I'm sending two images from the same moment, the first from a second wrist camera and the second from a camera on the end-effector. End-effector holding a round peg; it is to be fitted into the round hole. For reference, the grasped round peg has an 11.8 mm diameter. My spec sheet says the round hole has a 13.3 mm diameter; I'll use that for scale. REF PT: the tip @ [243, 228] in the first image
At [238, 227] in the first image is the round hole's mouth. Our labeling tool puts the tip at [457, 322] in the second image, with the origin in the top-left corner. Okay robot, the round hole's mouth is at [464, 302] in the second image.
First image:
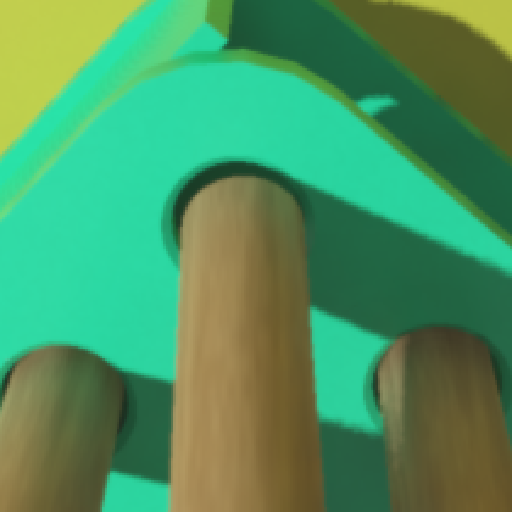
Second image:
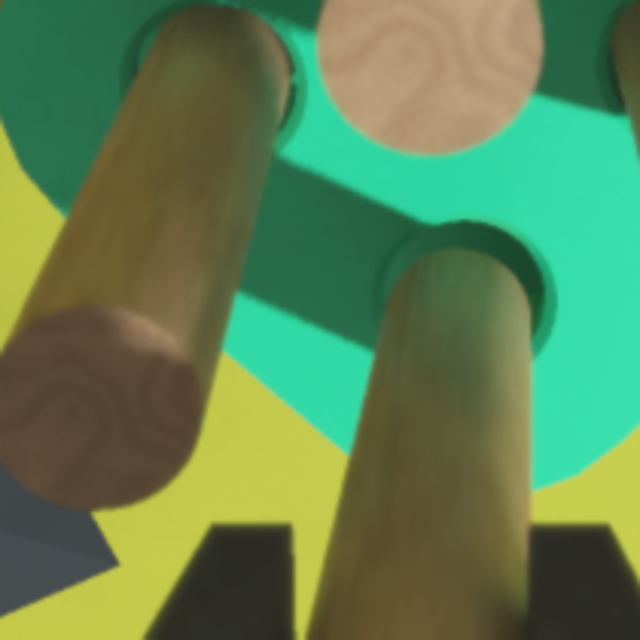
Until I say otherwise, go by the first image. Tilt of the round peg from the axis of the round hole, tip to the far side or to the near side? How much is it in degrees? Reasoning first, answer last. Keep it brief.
If it were straight, the round peg would be seen about 25° from end-on
It's seen about 33° from end-on
Its rear end leans 33 - 25 = 8° to the far side, so its tip points to the near side
Answer: Near side, 8 degrees
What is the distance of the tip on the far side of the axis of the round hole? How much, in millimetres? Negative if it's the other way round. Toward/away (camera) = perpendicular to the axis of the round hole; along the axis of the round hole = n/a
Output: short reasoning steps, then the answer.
The first image: tip at [243, 228], round hole at [238, 227]
The second image: tip at [457, 322], round hole at [464, 302]
Let g be the gap along the axis, d the offset away from the first image's camera, and s the offset to the right in the first image
s ≈ 0.5 mm
In the first image it looks 0.1 mm out along the axis: 0.43 g + 0.9 d = 0.1
In the second image it looks 1.5 mm out along the axis: 0.41 g - 0.91 d - 0.07 s = 1.5
Solving: g = 1.9 mm, d = -0.8 mm
Answer: -0.8
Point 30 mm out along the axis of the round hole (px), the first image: [226, 386]
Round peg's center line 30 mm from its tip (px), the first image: [246, 435]
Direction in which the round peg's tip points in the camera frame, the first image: [-0.03, -0.43, 0.90]
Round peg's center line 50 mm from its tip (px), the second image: [426, 583]
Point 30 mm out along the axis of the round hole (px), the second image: [465, 491]
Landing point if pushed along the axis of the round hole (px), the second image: [457, 311]
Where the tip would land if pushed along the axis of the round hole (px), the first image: [243, 219]
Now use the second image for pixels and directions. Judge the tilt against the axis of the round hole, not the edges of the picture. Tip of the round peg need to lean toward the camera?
Yes
